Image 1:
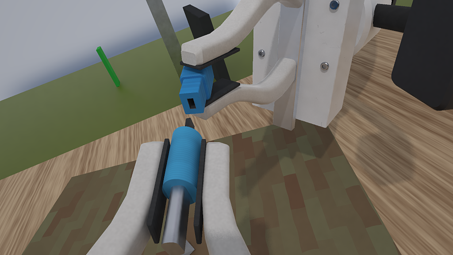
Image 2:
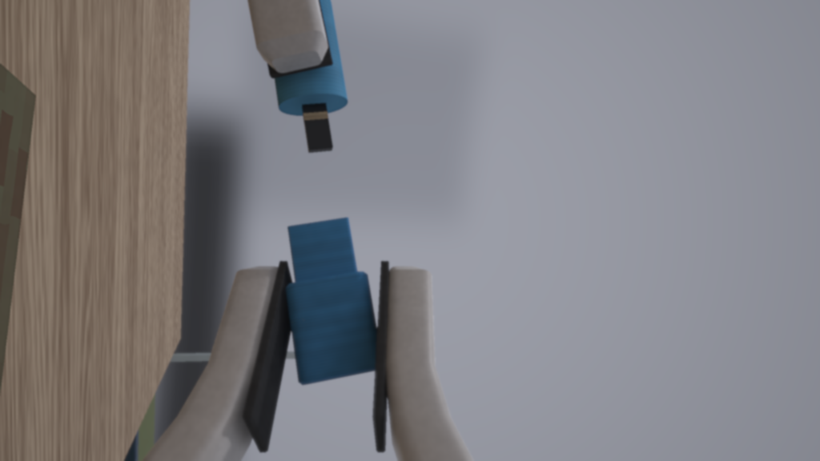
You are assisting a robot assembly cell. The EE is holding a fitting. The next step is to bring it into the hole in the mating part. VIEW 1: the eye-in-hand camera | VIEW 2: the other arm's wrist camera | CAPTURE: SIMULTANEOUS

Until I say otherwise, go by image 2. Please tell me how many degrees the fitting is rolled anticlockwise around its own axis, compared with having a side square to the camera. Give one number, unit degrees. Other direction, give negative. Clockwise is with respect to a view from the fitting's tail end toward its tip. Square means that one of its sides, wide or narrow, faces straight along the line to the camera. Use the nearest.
6

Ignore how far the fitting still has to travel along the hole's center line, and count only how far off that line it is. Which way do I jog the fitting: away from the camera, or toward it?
away

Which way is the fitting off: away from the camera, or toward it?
toward

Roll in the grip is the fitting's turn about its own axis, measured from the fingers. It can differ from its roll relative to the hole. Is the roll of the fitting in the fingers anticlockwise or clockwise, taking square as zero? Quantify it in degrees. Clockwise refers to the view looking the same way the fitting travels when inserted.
anticlockwise, 15°

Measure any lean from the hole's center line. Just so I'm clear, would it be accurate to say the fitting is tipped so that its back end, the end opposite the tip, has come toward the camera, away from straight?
Yes

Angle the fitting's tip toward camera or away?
toward

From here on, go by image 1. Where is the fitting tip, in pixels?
x=190, y=122

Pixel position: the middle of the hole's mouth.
x=191, y=103

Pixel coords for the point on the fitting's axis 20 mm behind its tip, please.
x=183, y=170

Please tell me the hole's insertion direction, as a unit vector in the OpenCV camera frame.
[0.07, -0.68, 0.73]

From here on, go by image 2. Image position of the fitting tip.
x=320, y=150

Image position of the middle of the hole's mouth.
x=319, y=226

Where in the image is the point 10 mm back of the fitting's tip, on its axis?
x=312, y=95

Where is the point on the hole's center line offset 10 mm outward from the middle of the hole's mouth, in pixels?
x=310, y=170

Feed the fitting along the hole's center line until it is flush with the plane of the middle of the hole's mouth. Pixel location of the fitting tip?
x=332, y=221

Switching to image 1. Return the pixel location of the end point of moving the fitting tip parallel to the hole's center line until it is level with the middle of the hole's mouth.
x=195, y=98

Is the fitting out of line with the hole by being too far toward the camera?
Yes
